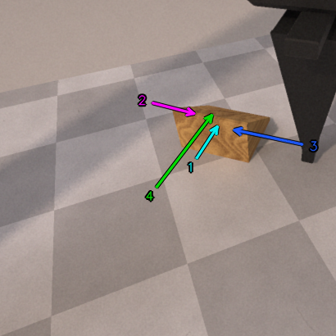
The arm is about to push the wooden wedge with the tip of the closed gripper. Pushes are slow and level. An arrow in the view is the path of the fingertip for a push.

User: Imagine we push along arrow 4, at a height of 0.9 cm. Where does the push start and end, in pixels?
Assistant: From [156, 186] to [211, 115]

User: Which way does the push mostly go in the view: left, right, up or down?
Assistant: up

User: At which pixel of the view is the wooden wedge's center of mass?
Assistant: [222, 126]

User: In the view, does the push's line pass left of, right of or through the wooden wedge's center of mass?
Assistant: Left of it

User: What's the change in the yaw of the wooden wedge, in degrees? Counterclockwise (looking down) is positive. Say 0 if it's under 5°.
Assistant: -60
